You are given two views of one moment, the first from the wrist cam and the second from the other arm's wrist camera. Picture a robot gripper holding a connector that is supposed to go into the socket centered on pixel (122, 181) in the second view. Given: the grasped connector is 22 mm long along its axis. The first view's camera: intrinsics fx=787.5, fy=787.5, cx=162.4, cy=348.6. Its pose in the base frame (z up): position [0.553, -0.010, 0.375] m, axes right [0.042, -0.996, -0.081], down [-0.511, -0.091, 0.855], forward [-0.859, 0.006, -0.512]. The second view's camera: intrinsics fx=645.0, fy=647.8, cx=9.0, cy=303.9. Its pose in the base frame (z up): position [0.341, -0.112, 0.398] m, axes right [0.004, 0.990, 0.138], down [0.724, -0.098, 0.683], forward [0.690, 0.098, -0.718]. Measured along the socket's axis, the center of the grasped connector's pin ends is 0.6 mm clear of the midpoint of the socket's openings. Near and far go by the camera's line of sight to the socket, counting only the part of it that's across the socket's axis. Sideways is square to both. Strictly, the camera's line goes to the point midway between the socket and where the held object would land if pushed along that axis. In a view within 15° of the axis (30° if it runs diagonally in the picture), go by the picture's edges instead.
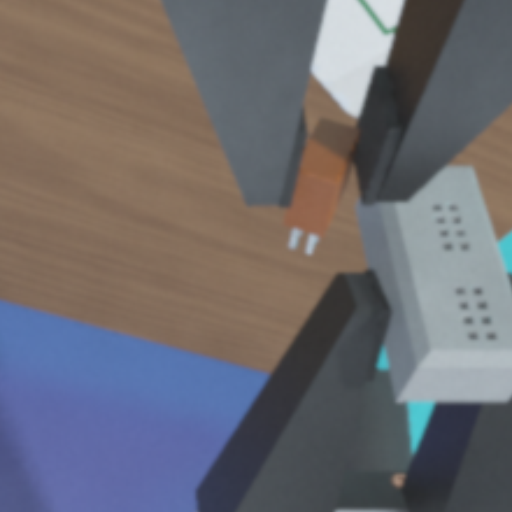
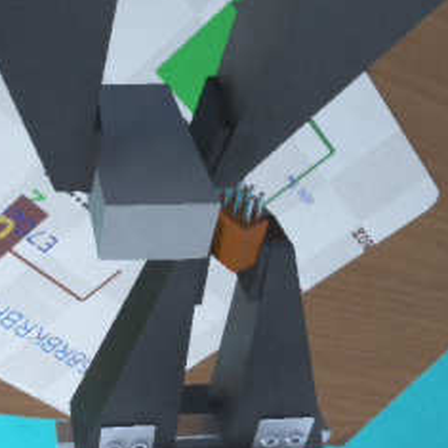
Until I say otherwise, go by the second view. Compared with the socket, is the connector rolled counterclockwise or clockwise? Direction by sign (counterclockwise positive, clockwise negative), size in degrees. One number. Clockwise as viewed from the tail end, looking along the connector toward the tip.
-26
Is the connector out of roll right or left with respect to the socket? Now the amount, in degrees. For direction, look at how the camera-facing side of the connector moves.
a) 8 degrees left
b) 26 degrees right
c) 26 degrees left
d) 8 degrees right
b
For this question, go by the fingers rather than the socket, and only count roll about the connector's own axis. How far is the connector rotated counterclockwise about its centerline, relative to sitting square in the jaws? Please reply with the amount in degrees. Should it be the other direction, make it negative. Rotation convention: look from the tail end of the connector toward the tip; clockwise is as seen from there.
-26
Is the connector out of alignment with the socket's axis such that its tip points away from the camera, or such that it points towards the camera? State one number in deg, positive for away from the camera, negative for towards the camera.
-2
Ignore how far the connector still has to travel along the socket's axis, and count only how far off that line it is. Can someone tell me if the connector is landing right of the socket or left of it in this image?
It's landing right of it.
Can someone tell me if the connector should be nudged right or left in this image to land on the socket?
It should be nudged left.
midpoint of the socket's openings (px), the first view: (450, 225)
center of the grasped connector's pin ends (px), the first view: (309, 230)
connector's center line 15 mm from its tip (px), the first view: (322, 177)
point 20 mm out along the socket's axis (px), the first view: (488, 154)
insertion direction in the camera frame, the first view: [-0.04, 0.52, 0.85]
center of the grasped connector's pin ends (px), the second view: (241, 184)
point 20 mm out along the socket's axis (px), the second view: (113, 243)
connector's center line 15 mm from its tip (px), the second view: (230, 232)
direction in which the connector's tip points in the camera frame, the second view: [-0.05, -0.70, -0.71]
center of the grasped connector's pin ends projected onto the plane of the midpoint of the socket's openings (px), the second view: (242, 182)
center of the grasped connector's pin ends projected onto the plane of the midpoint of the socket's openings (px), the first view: (309, 232)
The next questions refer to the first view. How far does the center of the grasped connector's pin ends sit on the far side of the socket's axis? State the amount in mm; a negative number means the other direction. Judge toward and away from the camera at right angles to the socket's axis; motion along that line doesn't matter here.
-15.0
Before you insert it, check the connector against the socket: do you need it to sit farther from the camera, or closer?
Farther
